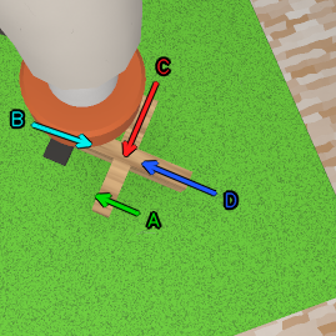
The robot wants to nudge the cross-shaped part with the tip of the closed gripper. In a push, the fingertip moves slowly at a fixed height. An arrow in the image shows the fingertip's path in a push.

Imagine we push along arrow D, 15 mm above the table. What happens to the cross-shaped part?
It slides along with almost no turn.
